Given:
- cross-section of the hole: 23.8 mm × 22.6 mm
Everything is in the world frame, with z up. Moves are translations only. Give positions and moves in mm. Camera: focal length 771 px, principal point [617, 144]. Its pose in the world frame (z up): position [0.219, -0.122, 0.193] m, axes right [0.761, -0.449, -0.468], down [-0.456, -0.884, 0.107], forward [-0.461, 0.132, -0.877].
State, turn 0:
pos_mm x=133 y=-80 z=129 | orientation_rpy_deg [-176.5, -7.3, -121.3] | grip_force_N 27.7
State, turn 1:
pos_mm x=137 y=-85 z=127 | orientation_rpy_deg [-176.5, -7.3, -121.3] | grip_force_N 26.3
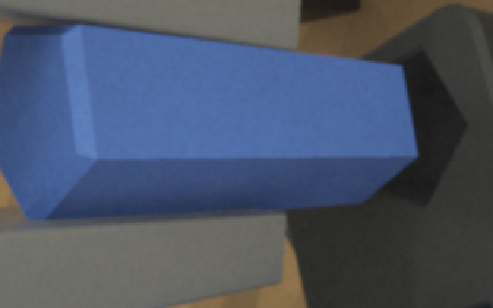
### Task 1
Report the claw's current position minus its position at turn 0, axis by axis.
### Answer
x=4 y=-5 z=-2
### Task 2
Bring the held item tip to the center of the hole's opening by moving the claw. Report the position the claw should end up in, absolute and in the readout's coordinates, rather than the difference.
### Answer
x=140 y=-87 z=125
